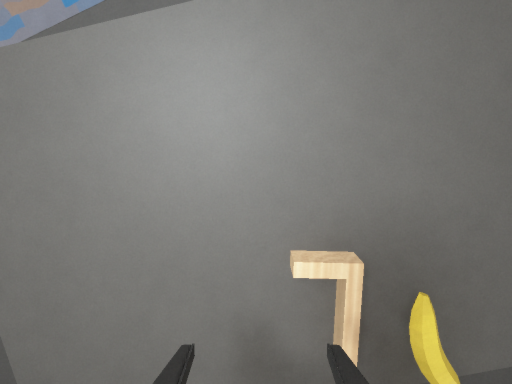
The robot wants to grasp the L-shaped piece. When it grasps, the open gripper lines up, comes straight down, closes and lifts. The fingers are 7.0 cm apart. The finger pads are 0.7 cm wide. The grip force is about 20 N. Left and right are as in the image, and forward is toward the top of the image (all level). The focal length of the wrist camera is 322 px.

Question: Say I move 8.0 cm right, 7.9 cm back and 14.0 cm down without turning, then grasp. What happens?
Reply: It's held firmly, and lifts cleanly.

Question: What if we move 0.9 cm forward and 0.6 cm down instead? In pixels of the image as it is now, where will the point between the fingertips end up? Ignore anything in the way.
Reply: (260, 327)

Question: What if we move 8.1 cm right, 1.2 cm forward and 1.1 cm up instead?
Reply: (426, 341)

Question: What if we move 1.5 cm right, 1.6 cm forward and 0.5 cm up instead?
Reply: (290, 326)
